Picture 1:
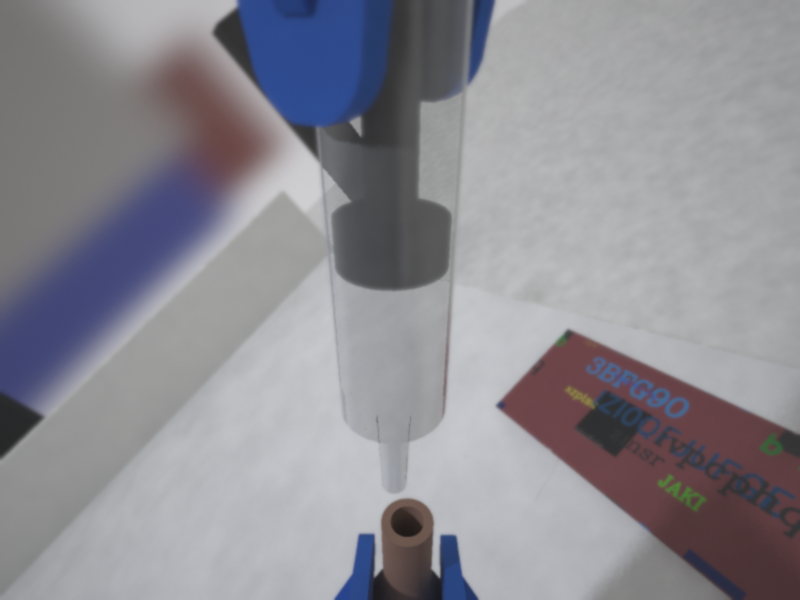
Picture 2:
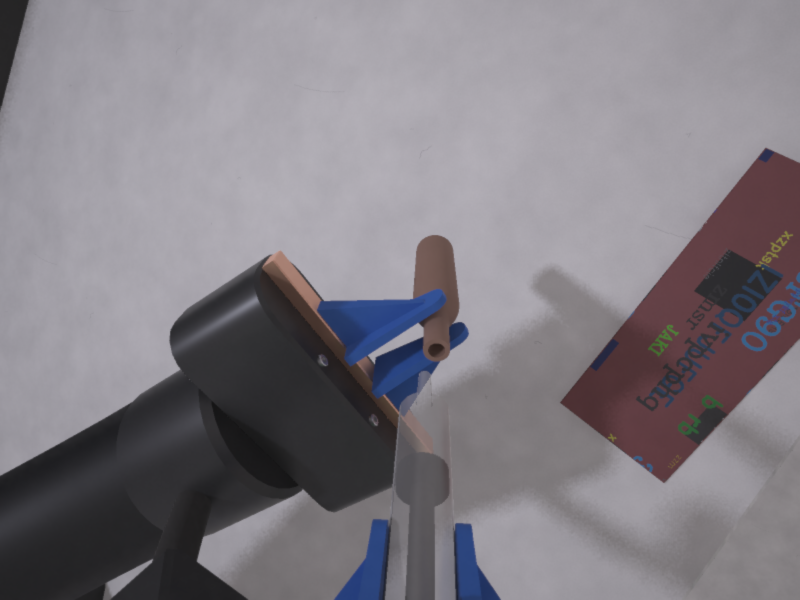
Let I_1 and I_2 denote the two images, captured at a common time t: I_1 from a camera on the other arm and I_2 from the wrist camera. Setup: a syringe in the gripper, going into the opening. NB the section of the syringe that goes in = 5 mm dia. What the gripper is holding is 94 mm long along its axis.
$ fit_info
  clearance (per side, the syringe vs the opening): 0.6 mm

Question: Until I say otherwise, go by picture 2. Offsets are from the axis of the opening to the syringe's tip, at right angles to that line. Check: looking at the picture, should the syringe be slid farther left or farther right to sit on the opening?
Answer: Farther right
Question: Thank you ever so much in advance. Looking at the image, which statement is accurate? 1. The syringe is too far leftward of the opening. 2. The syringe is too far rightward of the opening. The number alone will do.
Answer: 1
